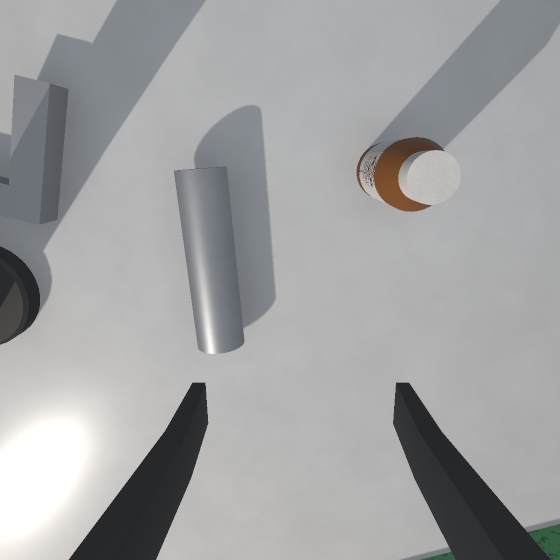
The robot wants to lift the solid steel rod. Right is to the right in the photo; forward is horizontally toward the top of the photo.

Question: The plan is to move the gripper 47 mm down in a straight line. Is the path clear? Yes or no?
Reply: Yes
